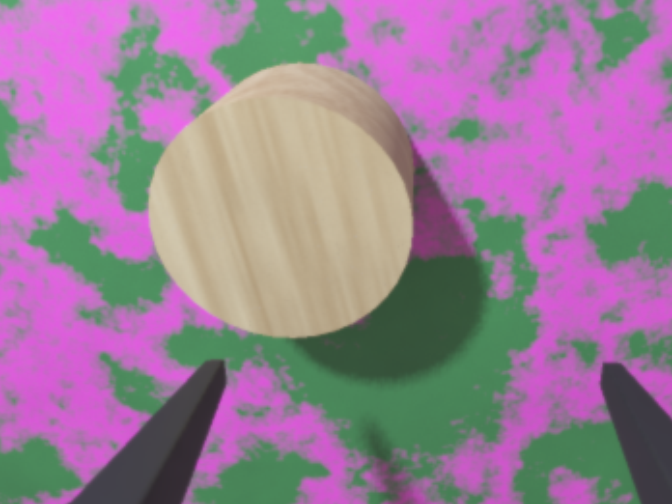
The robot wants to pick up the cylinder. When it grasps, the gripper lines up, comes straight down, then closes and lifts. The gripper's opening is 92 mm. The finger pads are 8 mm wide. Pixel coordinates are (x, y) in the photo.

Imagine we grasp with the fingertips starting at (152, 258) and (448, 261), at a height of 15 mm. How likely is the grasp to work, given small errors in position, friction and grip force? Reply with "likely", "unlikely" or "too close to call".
too close to call
